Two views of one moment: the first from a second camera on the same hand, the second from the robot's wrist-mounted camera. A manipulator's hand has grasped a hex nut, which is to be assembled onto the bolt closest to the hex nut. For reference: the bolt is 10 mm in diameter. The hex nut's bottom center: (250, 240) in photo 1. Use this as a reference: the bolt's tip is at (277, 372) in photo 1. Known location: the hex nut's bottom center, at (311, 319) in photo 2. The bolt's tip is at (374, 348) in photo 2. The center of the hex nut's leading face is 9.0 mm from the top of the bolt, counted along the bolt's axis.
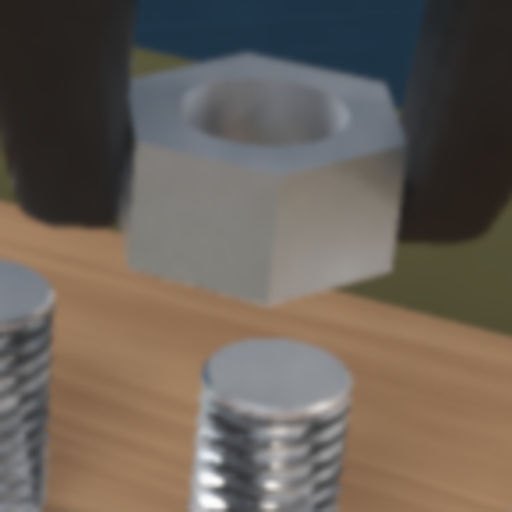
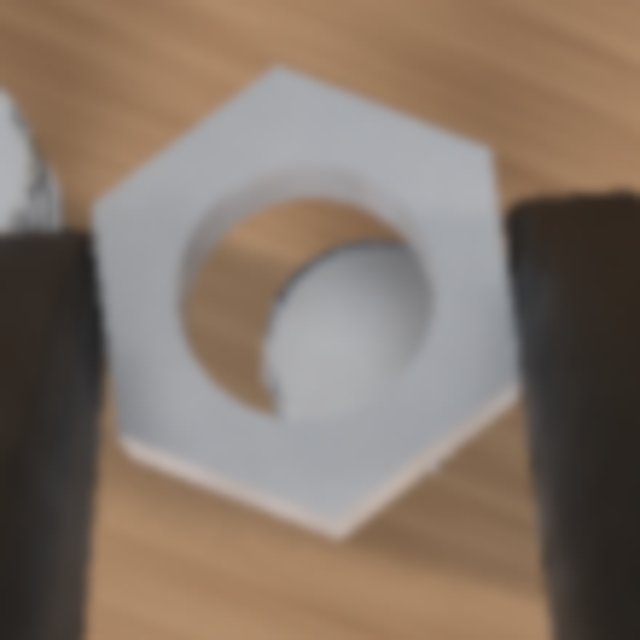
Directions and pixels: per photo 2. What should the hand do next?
Shift the hex nut 2.6 mm to the right. Then guide it straight on.
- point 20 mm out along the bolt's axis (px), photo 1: (310, 78)
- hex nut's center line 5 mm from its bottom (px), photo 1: (258, 165)
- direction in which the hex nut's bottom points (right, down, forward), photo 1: [-0.01, 0.81, 0.58]
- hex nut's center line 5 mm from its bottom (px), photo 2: (308, 302)
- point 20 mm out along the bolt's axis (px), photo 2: (370, 292)
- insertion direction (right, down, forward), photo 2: [-0.09, 0.24, 0.97]
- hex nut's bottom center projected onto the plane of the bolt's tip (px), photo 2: (316, 343)
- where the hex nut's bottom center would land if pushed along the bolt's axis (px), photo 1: (237, 367)
